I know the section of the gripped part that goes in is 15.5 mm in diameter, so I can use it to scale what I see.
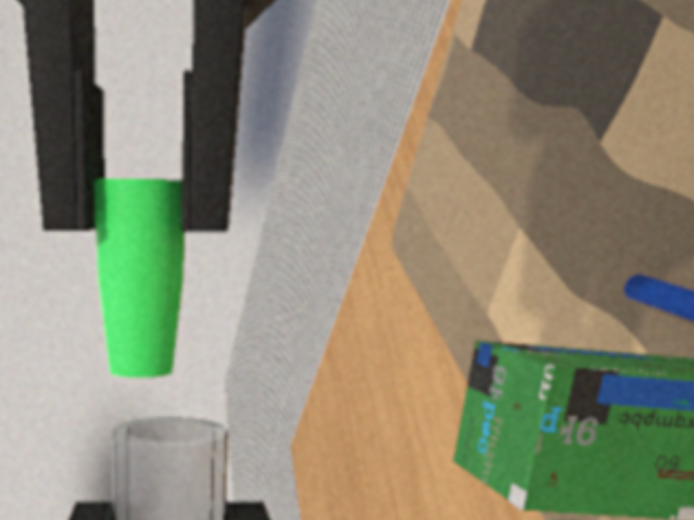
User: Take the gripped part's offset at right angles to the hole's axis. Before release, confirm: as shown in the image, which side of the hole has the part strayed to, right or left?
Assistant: Left

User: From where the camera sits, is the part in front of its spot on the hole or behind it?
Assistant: behind

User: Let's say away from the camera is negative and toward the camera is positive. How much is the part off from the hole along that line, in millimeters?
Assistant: -9.5 mm

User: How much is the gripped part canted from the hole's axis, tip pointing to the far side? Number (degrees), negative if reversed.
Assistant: 0.0

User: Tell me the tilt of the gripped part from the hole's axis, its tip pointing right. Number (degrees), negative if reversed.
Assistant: 0.0

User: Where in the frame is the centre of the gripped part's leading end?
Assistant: x=141, y=371

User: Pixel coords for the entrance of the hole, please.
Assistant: x=170, y=430

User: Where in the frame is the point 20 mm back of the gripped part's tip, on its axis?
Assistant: x=140, y=261

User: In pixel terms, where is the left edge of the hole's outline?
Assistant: x=126, y=430

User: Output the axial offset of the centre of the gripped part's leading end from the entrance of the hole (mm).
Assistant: 8.7

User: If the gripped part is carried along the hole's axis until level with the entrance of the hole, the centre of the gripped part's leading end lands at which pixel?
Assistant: x=141, y=417

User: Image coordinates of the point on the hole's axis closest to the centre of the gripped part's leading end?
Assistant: x=170, y=382
